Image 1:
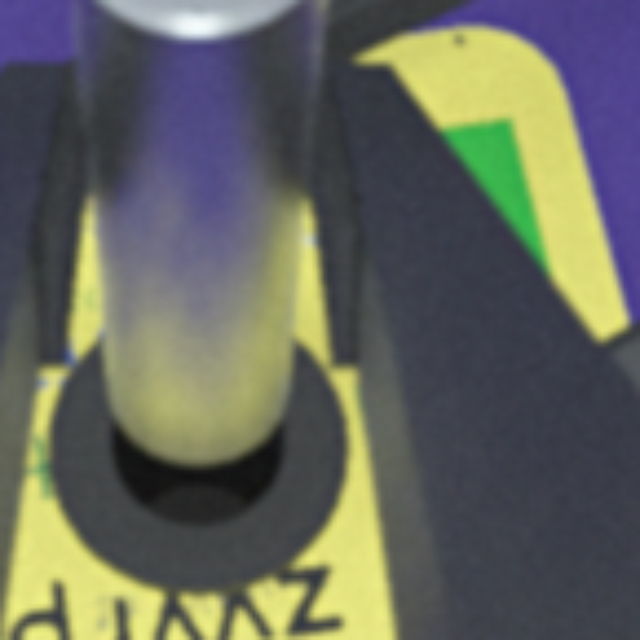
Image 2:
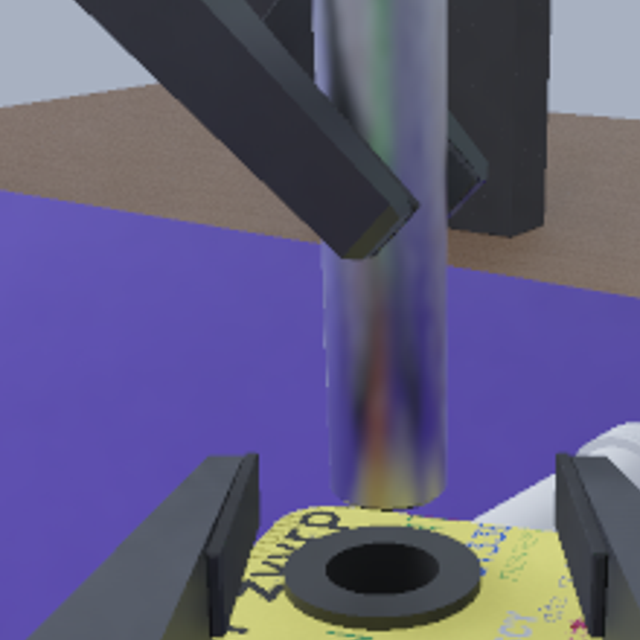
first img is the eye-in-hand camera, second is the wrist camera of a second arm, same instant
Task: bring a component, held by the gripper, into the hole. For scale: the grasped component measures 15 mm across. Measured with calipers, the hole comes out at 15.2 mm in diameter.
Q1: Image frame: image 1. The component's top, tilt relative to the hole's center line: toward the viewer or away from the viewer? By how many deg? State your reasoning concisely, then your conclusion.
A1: If it were straight, the component would be seen about 22° from end-on
It's seen about 22° from end-on
Its top leans 22 - 22 = 0°
So: 0 deg
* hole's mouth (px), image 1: (198, 442)
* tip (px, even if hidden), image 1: (198, 380)
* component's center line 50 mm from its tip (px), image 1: (198, 88)
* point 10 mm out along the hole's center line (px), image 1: (198, 400)
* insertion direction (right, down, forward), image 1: [0.00, 0.47, 0.88]
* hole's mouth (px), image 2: (382, 568)
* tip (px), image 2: (388, 489)
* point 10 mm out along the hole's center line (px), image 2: (381, 499)
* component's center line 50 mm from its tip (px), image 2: (381, 88)
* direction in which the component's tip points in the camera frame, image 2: [0.01, 0.91, 0.41]
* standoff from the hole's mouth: 11.7 mm
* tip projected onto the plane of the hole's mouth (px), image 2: (389, 569)
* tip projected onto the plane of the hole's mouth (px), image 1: (198, 430)
